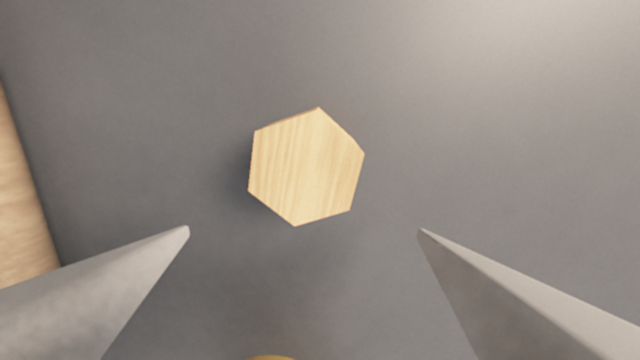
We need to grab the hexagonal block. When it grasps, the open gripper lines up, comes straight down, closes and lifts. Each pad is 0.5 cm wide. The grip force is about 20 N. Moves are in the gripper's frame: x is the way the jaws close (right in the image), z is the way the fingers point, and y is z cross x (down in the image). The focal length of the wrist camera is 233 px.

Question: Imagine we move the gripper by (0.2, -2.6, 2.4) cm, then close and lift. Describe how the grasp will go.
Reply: It's held firmly, and lifts cleanly.
